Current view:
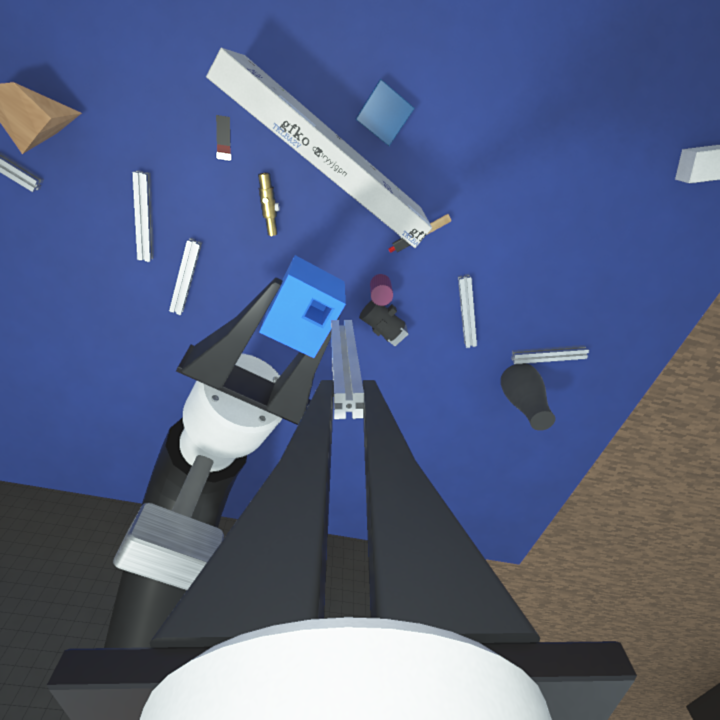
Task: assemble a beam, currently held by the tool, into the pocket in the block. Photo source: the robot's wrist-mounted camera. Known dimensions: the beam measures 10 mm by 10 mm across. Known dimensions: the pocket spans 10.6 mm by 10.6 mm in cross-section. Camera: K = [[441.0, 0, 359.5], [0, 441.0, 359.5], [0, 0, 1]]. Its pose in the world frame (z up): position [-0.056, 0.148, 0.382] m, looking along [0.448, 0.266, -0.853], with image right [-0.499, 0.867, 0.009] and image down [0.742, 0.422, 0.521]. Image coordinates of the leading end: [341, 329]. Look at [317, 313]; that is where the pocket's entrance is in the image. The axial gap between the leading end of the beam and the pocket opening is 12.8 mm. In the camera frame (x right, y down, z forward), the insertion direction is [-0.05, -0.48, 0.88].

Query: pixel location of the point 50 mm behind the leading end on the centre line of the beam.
[346, 377]
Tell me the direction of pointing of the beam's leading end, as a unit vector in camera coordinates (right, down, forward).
[-0.07, -0.43, 0.90]
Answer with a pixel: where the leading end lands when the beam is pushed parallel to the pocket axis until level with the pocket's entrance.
[341, 319]
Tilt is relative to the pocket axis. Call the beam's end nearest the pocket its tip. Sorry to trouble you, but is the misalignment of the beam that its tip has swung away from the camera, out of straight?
Yes
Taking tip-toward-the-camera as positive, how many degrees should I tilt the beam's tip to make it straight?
3.1 degrees
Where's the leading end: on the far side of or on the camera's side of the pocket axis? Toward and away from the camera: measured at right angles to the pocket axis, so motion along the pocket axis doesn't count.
Far side
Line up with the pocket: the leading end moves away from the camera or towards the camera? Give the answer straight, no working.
Towards
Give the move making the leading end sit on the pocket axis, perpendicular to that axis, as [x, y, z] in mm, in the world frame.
[2.8, -12.0, 0.2]
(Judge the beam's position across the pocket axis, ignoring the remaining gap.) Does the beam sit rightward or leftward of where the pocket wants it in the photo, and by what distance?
Rightward, 12.0 mm
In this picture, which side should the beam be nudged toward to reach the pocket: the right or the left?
It should be nudged toward the left.
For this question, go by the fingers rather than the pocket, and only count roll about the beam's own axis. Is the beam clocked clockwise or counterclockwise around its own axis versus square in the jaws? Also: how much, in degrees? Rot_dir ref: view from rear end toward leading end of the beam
Counterclockwise, 0.1°
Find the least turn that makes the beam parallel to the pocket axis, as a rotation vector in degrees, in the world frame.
[0, 3, 0]
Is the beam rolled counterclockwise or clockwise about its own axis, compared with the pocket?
Counterclockwise
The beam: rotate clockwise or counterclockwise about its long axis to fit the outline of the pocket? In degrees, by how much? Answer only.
Clockwise, 29.0°
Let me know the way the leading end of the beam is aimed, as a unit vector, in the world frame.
[0.12, 0.00, -0.99]
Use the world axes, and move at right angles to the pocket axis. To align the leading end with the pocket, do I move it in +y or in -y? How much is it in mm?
-y, 12.0 mm
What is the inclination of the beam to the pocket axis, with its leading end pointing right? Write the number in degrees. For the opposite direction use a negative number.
-1.4
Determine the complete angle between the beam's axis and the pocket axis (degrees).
3.4°
